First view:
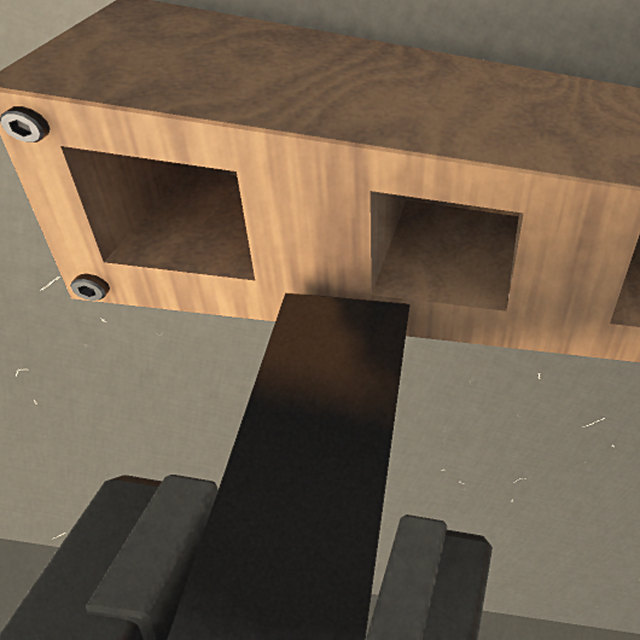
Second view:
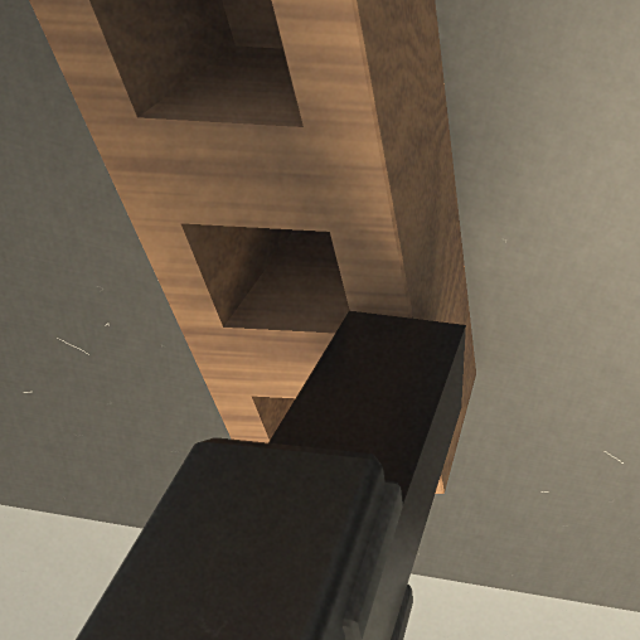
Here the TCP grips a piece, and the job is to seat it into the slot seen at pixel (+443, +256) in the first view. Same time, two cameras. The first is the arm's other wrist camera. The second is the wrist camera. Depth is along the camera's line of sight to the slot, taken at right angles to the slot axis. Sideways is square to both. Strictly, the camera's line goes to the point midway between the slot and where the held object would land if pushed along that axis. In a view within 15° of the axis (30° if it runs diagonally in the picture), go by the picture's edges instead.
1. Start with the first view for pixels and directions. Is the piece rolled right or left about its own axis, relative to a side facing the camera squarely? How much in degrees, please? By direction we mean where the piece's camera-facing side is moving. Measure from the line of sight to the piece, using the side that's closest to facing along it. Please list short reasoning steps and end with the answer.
Across its leading end, its midline runs from [290, 327] to [399, 336]
Square to the camera, that would run from [290, 325] to [399, 338]
So it's rolled about 4° left
=> Left, 4 deg

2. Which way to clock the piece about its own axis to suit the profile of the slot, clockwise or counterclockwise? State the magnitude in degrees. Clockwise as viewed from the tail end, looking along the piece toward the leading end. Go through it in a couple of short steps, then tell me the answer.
Across its leading end, its midline runs from [290, 327] to [399, 336]
Matched to the slot, that would run from [290, 331] to [399, 333]
So it's rolled about 6° clockwise
=> Counterclockwise, 6 deg

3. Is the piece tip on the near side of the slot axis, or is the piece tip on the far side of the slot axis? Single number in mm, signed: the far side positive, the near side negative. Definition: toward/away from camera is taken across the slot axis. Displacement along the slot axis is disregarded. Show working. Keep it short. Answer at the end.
The first view: leading end at [346, 332], slot at [443, 256]
The second view: leading end at [409, 358], slot at [273, 282]
Let g be the gap along the axis, d the offset away from the first view's camera, and s the offset to the right in the first view
s ≈ -13.1 mm
In the first view it looks 19.2 mm out along the axis: 0.71 g + 0.7 d + 0.05 s = 19.2
In the second view it looks 1.5 mm out along the axis: 0.78 g - 0.26 d - 0.57 s = 1.5
Solving: g = 1.3 mm, d = 27.0 mm
=> 27.0
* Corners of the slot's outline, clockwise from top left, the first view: [370, 190], [523, 213], [506, 311], [371, 294]
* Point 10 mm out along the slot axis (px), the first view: [433, 295]
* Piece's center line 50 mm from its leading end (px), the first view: [281, 616]
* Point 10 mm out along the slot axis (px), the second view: [246, 321]
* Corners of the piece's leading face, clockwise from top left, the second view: [355, 311], [462, 324], [458, 401], [358, 390]
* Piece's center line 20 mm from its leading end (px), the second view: [373, 438]
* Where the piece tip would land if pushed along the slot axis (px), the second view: [411, 352]
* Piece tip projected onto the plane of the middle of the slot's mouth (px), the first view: [348, 326]

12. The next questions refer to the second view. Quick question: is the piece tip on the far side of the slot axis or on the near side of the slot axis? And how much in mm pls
Far side, 4.6 mm

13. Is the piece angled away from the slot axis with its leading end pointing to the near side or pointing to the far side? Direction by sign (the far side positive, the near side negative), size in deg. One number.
6

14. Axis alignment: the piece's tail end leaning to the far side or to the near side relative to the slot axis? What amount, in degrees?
Near side, 6 deg
